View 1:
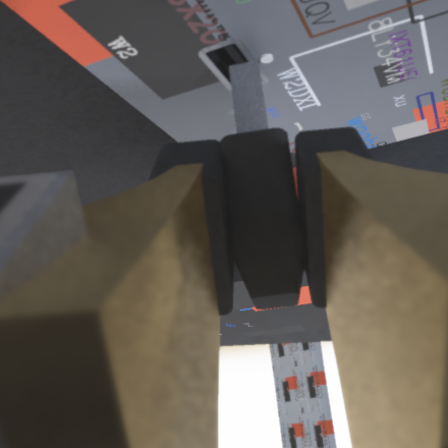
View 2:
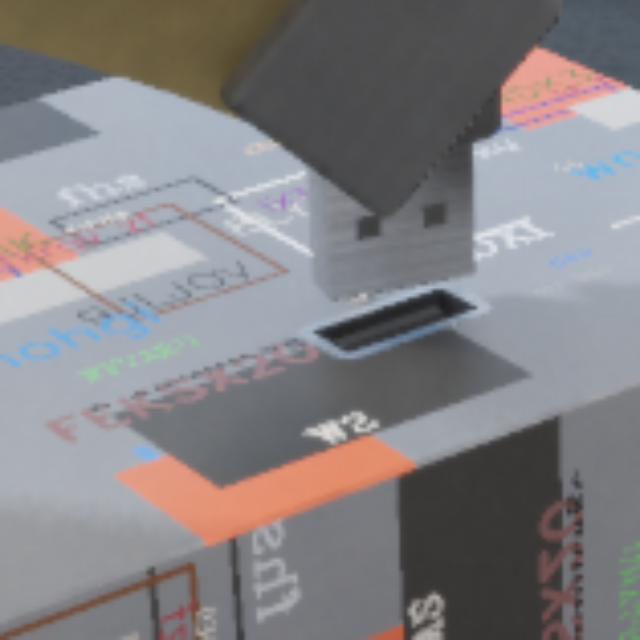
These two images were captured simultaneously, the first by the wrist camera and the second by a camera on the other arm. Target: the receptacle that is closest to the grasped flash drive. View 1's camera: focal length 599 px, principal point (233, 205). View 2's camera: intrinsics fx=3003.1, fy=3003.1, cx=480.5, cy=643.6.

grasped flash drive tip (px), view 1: (247, 83)
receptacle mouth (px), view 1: (235, 67)
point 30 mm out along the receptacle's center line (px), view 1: (258, 250)
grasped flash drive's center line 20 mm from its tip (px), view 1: (262, 202)
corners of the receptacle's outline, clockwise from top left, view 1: (204, 52), (234, 42), (263, 81), (235, 89)
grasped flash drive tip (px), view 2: (394, 278)
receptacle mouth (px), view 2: (395, 320)
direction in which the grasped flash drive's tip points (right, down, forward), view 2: [0.02, 0.85, 0.53]
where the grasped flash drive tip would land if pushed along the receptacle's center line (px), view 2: (395, 310)
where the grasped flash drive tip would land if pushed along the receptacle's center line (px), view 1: (245, 68)

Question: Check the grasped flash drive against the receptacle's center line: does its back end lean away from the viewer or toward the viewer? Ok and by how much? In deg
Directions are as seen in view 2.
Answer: 0°

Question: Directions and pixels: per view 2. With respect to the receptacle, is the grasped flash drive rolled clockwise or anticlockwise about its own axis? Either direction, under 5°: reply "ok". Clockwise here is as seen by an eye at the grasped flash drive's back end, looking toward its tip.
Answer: clockwise

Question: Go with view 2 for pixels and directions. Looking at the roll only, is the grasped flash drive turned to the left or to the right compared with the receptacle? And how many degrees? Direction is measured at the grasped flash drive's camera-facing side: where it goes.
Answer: left, 16°

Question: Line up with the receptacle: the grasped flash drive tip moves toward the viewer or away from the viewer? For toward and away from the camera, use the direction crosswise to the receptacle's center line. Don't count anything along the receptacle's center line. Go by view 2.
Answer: toward

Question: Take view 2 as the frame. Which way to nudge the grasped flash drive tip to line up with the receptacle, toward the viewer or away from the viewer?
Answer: toward

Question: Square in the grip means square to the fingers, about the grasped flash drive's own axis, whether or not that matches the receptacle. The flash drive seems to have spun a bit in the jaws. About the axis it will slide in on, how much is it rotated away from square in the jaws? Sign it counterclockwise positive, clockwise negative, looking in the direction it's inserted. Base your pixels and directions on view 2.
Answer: 3°

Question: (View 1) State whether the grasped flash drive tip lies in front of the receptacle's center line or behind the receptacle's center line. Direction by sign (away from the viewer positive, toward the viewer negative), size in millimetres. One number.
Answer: 1

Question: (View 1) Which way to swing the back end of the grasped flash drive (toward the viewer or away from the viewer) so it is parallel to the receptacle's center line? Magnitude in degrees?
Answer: 0°
